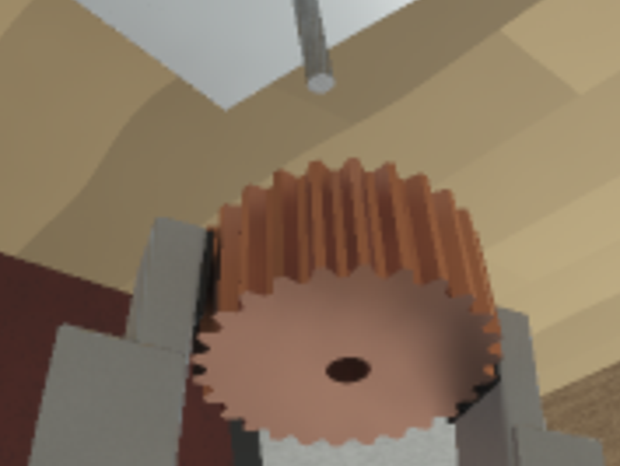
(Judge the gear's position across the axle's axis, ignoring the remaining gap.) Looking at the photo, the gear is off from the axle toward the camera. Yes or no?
No

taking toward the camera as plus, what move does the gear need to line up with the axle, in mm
+7 mm

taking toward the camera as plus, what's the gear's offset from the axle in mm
-7 mm

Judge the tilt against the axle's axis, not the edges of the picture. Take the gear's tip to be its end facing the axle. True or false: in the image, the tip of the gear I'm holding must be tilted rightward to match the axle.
False

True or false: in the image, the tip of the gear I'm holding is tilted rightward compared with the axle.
True

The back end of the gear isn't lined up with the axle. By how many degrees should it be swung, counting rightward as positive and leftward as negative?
+4°

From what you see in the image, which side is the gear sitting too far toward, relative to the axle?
The left

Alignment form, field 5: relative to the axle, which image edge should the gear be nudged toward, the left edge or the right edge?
Right edge

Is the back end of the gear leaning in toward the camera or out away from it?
toward
